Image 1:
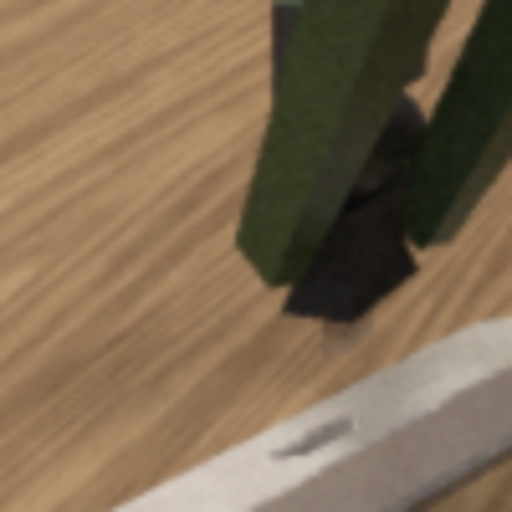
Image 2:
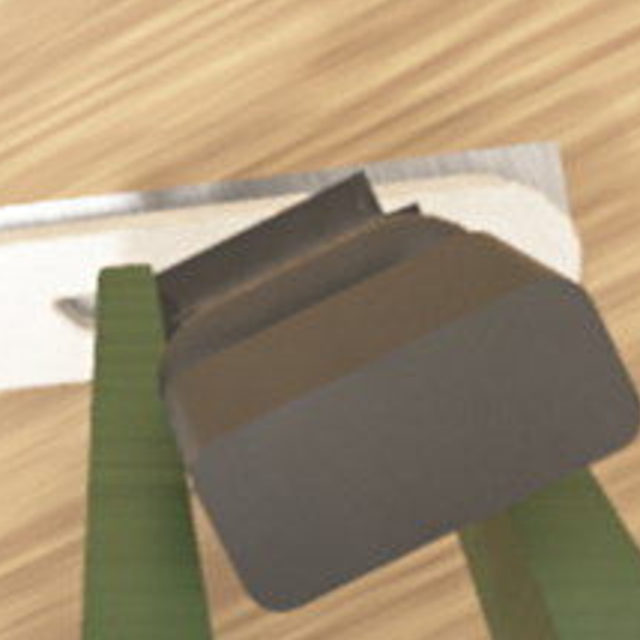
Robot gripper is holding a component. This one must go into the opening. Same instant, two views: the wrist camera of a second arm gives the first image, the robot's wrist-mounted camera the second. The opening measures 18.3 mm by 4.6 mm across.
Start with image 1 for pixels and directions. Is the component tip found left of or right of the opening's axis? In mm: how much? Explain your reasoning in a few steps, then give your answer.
Tip at [352, 342], opening at [321, 436]
Gap along the axis ≈ 9.0 mm
Pushed straight in, it lands at [358, 393]
Its miss has a component of 42.5 px right
Scale that way ≈ 6.29 px/mm
Offset = 42.5 / 6.29 = 6.8 mm
Answer: Right, 6.8 mm
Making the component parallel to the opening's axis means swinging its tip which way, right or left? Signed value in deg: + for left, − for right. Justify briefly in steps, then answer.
Tip at [352, 342]
20 mm back along its center line: [352, 222]
If it were straight, that would be at [337, 223]
The difference has a component of 15.0 px right
At about 6.37 px/mm, that's 15.0 / 6.37 = 2.4 mm
Its rear end leans asin(2.4 / 20) = 7° that way, so its tip points left
Answer: -7
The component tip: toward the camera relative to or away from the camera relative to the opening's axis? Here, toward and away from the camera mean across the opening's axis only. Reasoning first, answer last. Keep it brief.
Image 1: tip at [352, 342], opening at [321, 436]
Image 2: tip at [255, 256], opening at [127, 310]
Let g be the gap along the axis, d the offset away from image 1's camera, and s the offset to the right in image 1
s ≈ 6.8 mm
In image 1 it looks 14.4 mm out along the axis: 0.92 g + 0.39 d = 14.4
In image 2 it looks -5.4 mm out along the axis: 0.21 g - 0.73 d + 0.65 s = -5.4
Solving: g = 8.9 mm, d = 16.0 mm
Answer: Away
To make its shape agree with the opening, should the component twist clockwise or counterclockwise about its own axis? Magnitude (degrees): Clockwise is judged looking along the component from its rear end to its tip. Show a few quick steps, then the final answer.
Across its tip, its midline runs from [343, 340] to [361, 343]
Matched to the opening, that would run from [344, 339] to [359, 344]
So it's rolled about 19° counterclockwise
Answer: Clockwise, 19 degrees
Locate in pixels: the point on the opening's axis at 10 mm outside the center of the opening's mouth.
[313, 376]
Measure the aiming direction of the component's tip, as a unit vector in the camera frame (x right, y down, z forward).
[-0.01, 0.93, 0.38]
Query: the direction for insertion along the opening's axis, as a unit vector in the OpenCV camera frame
[0.11, 0.92, 0.38]
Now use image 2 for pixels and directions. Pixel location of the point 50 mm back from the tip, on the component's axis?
[389, 413]
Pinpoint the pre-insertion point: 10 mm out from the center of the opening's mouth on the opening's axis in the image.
[129, 328]
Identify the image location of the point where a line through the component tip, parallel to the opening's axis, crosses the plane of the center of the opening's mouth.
[247, 243]
